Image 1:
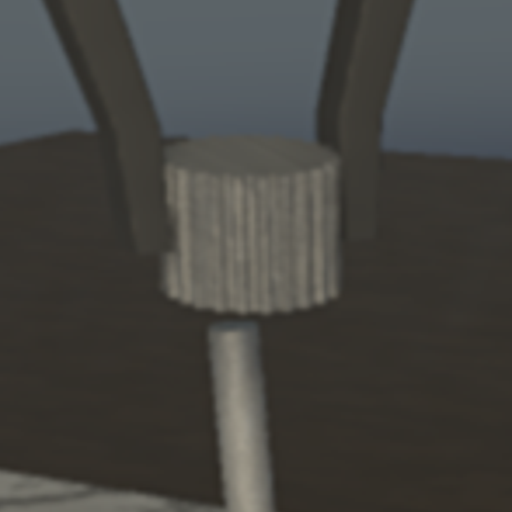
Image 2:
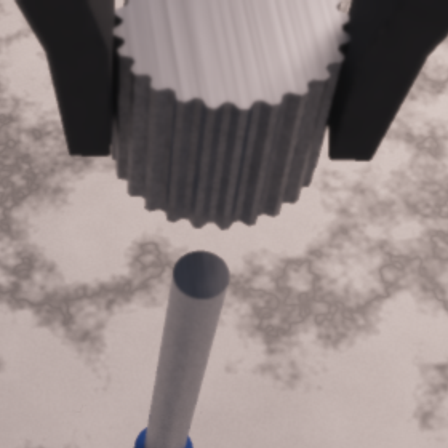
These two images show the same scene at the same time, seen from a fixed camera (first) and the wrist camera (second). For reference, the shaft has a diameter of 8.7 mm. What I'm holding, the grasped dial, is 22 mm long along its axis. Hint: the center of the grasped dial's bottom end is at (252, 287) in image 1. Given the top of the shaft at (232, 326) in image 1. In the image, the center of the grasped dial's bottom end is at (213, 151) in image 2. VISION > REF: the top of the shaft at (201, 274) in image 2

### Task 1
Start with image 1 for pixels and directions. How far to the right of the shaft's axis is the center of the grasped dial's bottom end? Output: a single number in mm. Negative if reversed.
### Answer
3.9

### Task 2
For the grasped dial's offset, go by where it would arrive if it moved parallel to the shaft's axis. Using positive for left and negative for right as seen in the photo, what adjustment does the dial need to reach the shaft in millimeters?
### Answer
+3.9 mm

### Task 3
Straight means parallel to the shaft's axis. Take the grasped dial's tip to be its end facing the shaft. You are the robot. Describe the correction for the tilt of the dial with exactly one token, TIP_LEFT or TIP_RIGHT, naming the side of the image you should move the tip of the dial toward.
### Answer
TIP_RIGHT

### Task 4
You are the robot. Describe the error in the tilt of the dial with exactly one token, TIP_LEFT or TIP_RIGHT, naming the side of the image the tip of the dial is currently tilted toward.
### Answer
TIP_LEFT

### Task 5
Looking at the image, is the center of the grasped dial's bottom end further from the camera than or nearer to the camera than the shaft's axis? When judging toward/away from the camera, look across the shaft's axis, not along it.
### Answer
Nearer

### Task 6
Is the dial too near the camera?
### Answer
Yes

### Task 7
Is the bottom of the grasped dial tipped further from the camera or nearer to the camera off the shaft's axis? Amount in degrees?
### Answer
Further, 5 degrees

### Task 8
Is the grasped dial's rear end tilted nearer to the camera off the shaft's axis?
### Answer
Yes
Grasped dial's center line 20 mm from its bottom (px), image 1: (248, 165)
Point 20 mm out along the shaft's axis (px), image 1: (221, 208)
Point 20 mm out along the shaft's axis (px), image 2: (219, 190)
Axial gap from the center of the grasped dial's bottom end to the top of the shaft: 9.3 mm
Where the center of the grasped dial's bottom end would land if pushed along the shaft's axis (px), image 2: (206, 191)
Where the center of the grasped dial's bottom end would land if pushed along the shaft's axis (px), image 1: (257, 342)
